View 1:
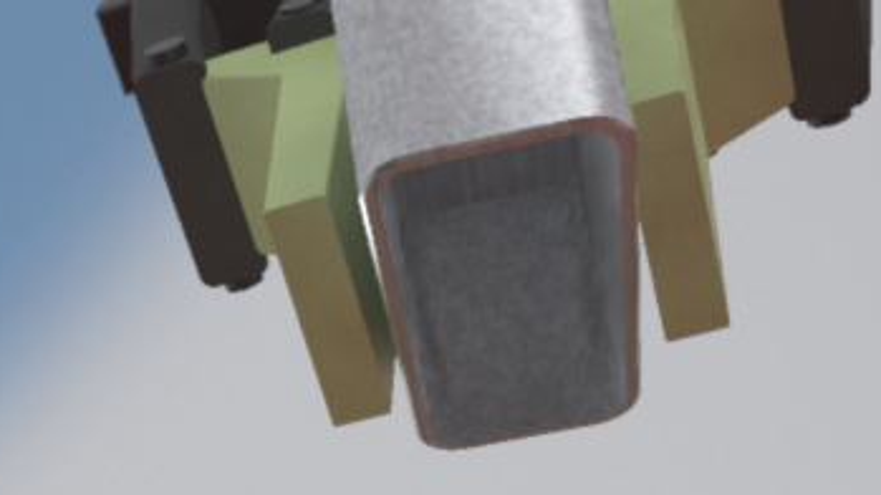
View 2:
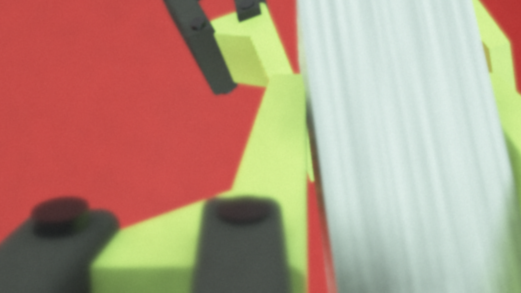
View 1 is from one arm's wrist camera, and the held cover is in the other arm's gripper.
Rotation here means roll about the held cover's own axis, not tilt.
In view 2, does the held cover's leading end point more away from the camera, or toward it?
Away

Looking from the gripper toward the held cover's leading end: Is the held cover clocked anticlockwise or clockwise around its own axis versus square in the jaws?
Anticlockwise
